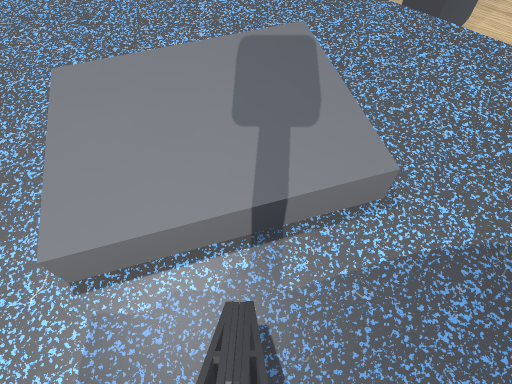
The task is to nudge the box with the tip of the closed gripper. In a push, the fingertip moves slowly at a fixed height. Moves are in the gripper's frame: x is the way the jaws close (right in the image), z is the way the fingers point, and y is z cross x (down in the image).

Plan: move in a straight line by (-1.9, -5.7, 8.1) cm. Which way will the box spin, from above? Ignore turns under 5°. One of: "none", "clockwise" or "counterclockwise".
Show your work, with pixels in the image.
The push goes from (240, 317) to (211, 135).
In the image, it goes mostly up.
The center of mass is at (206, 129).
The push's line passes through the center of mass.
Pushing up, through the center of mass, slides it with almost no turn.
Answer: none
